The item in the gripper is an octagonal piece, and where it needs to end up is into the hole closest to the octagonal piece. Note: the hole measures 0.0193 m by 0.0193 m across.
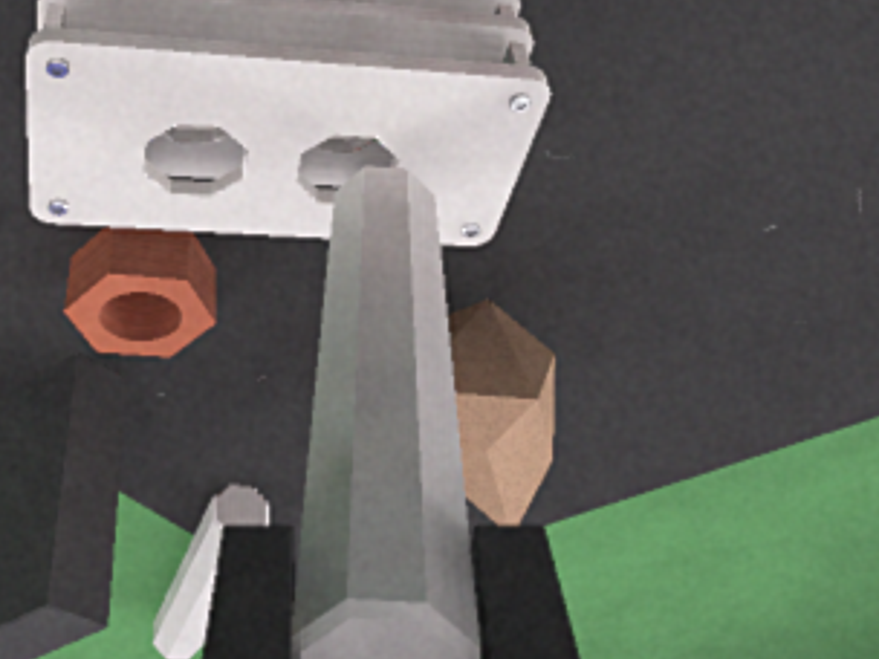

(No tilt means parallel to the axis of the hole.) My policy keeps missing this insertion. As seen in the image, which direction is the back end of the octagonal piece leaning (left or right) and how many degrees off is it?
Left, 4 degrees
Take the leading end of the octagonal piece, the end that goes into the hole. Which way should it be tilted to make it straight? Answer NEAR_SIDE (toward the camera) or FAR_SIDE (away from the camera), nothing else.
NEAR_SIDE
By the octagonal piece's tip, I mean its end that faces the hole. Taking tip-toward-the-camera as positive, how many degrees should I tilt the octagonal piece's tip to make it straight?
22 degrees
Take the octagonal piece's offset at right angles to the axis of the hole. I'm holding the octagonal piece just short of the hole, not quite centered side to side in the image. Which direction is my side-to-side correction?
Leftward.
